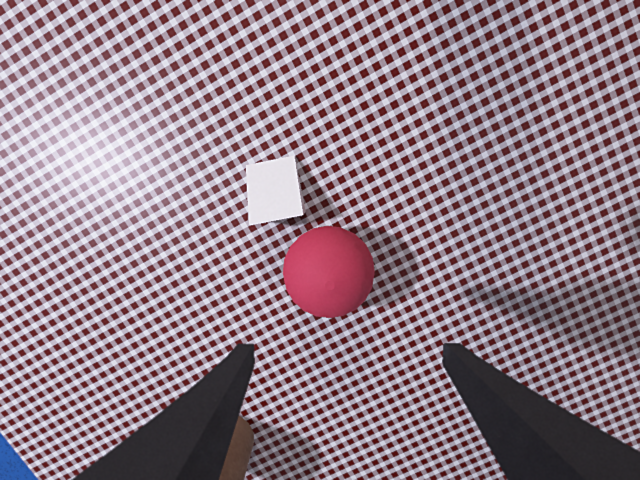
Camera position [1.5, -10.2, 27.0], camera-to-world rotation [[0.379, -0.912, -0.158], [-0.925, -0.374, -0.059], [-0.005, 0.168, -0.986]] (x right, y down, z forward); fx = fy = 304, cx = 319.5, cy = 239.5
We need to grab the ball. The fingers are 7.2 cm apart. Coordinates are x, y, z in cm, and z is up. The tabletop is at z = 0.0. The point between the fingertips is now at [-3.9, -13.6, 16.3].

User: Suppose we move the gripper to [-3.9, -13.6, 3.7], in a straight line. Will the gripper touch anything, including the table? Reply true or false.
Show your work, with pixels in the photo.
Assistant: Path of the gripper's tip: [348, 353] to [334, 268]
Height above the table: 16.3 cm to 3.7 cm
After 10.9 cm, a finger hits the ball at [286, 278].
Answer: true

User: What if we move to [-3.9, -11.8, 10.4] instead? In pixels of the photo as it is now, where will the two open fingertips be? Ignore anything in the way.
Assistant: [248, 287] and [374, 286]

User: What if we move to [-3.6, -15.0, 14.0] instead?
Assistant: [297, 331] and [454, 331]
